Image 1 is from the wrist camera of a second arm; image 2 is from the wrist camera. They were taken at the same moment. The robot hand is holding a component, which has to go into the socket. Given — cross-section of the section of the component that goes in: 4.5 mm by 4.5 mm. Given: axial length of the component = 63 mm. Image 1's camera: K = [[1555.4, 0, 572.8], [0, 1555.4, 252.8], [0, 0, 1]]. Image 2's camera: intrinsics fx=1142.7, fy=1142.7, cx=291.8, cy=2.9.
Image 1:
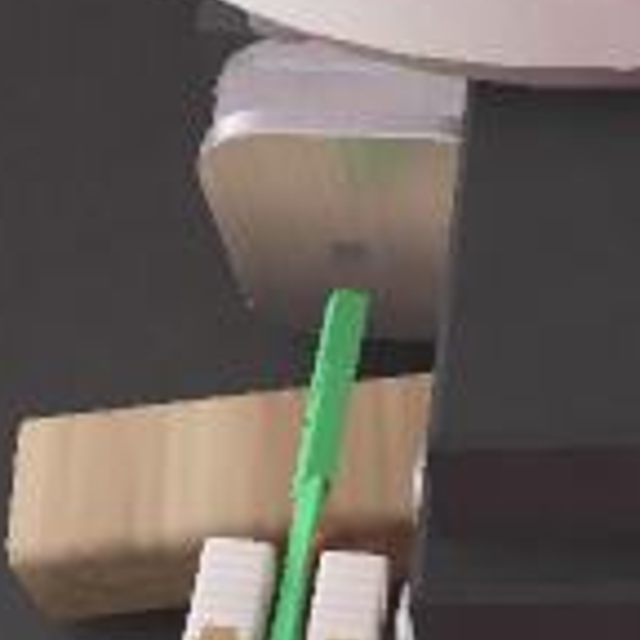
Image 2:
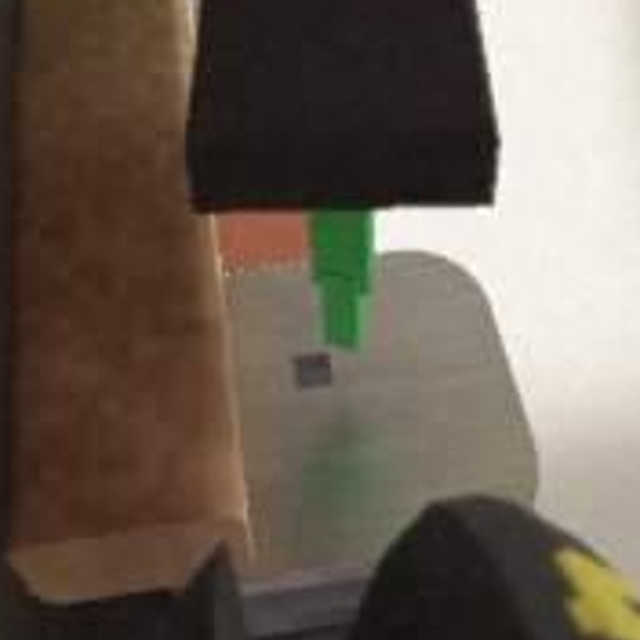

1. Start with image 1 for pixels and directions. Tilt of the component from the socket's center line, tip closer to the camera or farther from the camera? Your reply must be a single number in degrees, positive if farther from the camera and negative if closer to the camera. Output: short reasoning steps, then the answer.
If it were straight, the component would be seen about 58° from end-on
It's seen about 58° from end-on
Its rear end leans 58 - 58 = 0°
=> 0
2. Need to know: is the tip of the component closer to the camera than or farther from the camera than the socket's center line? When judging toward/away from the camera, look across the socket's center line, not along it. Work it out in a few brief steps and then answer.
Image 1: tip at [348, 299], socket at [351, 252]
Image 2: tip at [345, 334], socket at [313, 370]
Let g be the gap along the axis, d the offset away from image 1's camera, and s the offset to the right in image 1
s ≈ 0.9 mm
In image 1 it looks 6.3 mm out along the axis: 0.83 g + 0.55 d = 6.3
In image 2 it looks 4.6 mm across the axis (right is positive): -0.99 d - 0.17 s = 4.6
Solving: g = 10.8 mm, d = -4.8 mm
=> closer
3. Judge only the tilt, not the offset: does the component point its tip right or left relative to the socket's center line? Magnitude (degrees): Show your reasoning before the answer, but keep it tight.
Tip at [348, 299]
30 mm back along its center line: [311, 497]
If it were straight, that would be at [311, 497]
The difference has a component of 0.0 px right
At about 7.98 px/mm, that's 0.0 / 7.98 = 0.0 mm
Its rear end leans asin(0.0 / 30) = 0° that way
=> 0 degrees
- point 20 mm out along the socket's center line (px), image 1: [328, 372]
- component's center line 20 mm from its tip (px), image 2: [342, 237]
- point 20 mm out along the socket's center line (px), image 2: [307, 283]
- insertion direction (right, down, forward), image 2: [0.05, 0.76, 0.64]
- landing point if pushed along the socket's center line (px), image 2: [347, 379]
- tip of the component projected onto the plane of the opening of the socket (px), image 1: [360, 235]
